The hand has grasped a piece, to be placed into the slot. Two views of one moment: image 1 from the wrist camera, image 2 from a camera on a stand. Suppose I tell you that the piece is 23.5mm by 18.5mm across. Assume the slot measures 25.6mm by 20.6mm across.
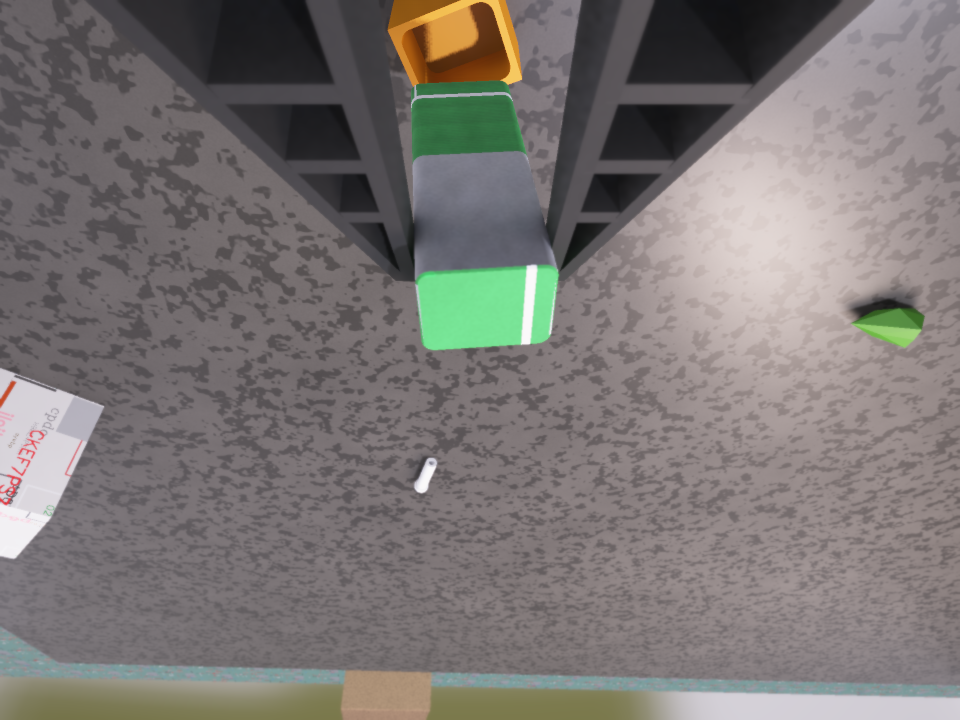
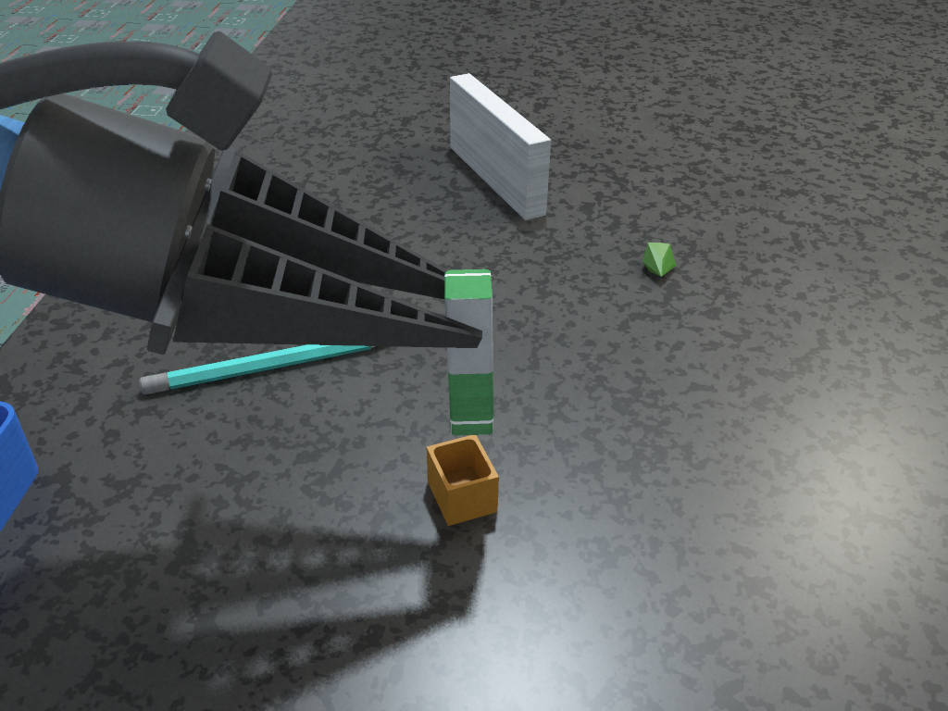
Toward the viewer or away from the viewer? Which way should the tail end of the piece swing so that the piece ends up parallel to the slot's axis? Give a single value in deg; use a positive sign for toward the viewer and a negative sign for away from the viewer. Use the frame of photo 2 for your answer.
4
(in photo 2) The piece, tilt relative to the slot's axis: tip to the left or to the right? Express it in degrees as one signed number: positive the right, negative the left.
2
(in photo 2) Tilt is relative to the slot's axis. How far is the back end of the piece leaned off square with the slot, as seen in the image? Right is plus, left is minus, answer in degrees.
-2°
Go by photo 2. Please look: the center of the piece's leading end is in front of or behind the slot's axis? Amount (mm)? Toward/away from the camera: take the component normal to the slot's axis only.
1.3 mm behind
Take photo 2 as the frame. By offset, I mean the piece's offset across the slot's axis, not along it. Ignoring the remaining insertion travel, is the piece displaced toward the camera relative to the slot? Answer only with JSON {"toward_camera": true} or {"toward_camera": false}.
{"toward_camera": false}
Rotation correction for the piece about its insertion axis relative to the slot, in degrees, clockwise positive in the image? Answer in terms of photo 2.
-20
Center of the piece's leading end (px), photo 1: (460, 119)
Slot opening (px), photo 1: (457, 55)
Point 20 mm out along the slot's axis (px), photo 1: (455, 91)
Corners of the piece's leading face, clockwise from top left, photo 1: (409, 83), (509, 79), (506, 151), (416, 155)
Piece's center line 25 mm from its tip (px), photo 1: (468, 174)
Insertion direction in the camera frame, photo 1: [-0.01, -0.77, 0.64]
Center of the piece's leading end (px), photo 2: (471, 418)
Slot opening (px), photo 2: (462, 461)
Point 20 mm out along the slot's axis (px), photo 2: (462, 429)
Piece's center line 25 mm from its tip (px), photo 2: (470, 372)
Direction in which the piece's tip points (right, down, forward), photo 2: [0.02, 0.82, 0.57]
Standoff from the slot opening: 25.6 mm
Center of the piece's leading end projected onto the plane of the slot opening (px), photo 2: (471, 459)
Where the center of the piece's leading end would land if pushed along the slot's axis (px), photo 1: (461, 71)
